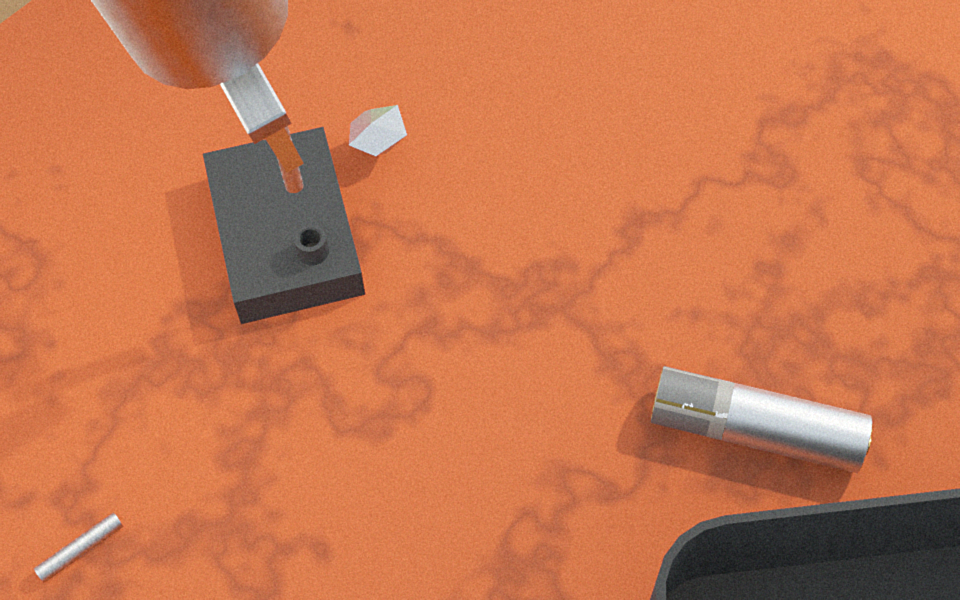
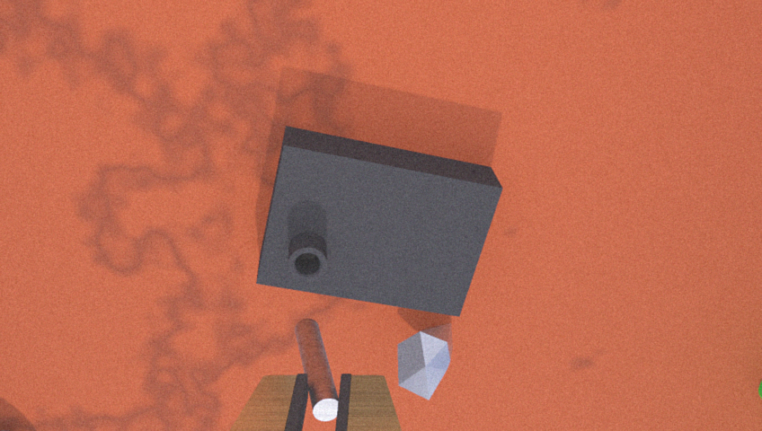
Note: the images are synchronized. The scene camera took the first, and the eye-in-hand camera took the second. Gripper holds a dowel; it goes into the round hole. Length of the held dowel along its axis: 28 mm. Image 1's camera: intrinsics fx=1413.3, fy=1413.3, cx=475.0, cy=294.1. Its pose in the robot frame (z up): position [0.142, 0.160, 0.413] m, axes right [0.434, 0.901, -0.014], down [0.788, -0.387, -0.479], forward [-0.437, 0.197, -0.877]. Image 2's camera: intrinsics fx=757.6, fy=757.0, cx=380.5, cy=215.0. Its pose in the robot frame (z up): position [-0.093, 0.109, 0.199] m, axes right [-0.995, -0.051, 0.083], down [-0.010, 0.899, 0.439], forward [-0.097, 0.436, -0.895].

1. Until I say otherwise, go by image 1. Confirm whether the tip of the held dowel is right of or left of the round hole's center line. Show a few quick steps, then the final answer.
Tip at (294, 186), round hole at (309, 237)
Gap along the axis ≈ 31.0 mm
Pushed straight in, it lands at (306, 239)
Its miss has a component of 3.3 px left
Scale that way ≈ 3.13 px/mm
Offset = 3.3 / 3.13 = 1.1 mm
Final answer: Left
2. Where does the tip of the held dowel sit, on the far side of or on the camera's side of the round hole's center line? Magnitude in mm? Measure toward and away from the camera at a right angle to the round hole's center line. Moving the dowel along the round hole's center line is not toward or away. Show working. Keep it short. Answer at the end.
Image 1: tip at (294, 186), round hole at (309, 237)
Image 2: tip at (306, 328), round hole at (307, 264)
Let g be the gap along the axis, d the offset away from image 1's camera, and s the offset to the right in image 1
s ≈ -1.1 mm
In image 1 it looks 16.1 mm out along the axis: 0.53 g + 0.85 d = 16.1
In image 2 it looks -0.1 mm across the axis (right is positive): 0.98 d - 0.2 s = -0.1
Solving: g = 30.9 mm, d = -0.3 mm
Final answer: 0.3 mm to the camera's side
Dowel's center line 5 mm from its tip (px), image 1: (291, 175)
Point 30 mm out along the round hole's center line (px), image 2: (307, 330)
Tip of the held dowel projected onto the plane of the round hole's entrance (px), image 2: (307, 261)
